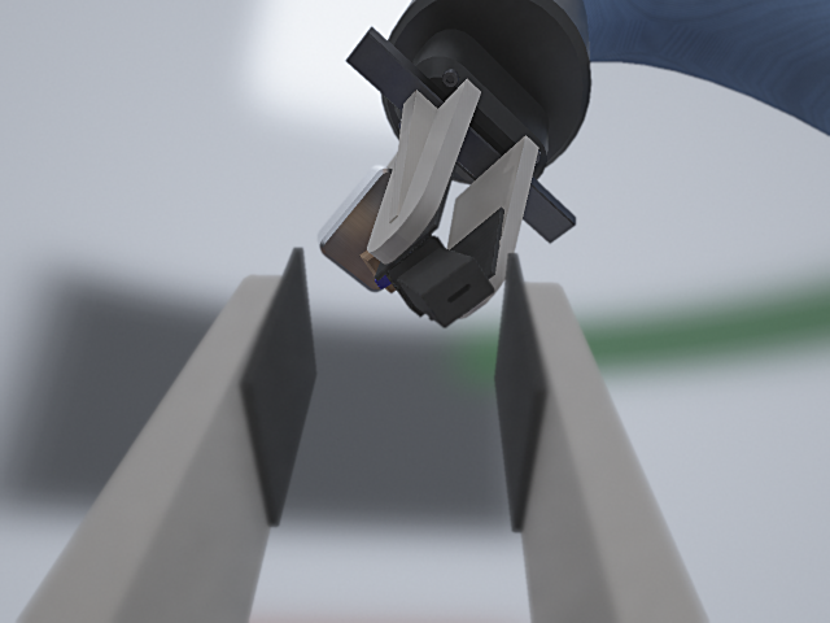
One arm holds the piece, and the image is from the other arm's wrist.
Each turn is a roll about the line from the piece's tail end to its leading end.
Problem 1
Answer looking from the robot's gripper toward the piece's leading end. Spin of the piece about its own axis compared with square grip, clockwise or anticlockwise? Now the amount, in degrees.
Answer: Anticlockwise, 17 degrees
